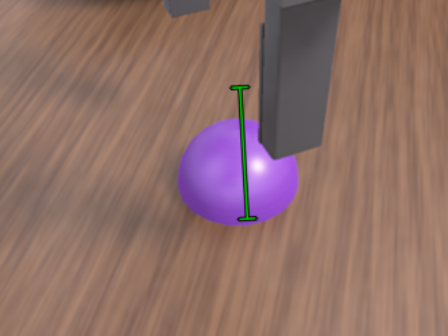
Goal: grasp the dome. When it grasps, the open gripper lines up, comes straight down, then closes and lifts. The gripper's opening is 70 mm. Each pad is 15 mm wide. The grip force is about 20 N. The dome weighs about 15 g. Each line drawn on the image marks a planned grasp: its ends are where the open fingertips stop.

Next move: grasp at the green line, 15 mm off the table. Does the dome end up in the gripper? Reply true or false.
false
